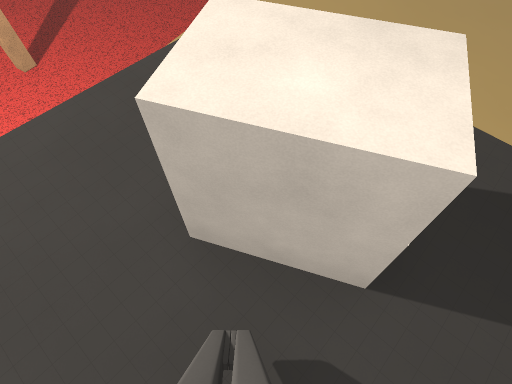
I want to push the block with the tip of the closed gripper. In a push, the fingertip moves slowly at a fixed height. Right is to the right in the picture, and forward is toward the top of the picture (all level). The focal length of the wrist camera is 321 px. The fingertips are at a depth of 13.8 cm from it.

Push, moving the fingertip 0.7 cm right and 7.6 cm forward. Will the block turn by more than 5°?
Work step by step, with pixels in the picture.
The push goes from (231, 333) to (248, 187).
In the picture, it goes mostly up.
The center of mass is at (298, 157). Projected to the push's height, it's at (290, 198).
The push's line passes left of the center of mass.
Pushing up, left of the center of mass, turns it clockwise.
Answer: Yes

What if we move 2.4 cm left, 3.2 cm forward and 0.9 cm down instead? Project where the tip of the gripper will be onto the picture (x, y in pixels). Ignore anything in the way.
(187, 268)

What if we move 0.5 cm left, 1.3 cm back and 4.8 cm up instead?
(201, 354)
